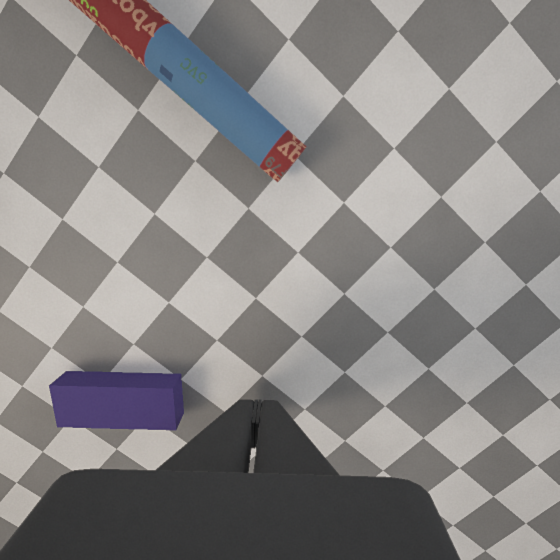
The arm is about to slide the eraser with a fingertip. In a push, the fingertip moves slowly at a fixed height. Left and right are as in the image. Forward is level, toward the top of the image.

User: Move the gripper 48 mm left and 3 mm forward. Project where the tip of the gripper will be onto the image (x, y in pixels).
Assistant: [152, 404]

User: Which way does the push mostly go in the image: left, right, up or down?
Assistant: left

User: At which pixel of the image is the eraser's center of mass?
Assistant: [120, 400]

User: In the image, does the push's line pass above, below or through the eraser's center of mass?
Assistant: Through it

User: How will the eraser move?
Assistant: It slides along with almost no turn.
